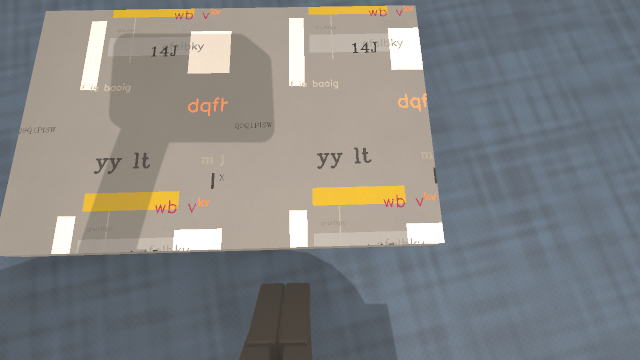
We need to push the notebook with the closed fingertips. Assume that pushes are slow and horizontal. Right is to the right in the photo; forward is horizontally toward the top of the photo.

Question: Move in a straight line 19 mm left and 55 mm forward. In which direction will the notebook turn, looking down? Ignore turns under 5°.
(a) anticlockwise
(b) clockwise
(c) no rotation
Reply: c
